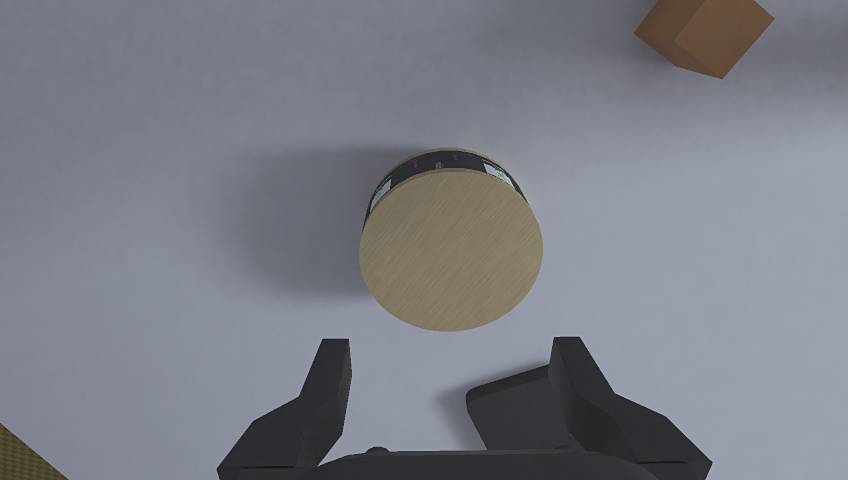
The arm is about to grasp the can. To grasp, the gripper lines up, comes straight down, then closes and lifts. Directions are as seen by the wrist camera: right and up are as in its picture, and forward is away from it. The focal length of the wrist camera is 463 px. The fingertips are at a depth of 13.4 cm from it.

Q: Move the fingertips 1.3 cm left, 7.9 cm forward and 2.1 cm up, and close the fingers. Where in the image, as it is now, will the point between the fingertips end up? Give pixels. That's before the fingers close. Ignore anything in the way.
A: (413, 267)

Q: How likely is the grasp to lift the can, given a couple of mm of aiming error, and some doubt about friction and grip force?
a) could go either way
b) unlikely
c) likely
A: b

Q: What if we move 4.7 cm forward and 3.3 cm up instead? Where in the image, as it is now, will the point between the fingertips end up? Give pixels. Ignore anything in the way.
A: (443, 243)

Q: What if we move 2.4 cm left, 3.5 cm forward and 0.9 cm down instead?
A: (379, 358)

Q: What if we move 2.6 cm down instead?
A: (450, 446)

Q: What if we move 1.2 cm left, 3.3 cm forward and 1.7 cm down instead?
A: (413, 379)
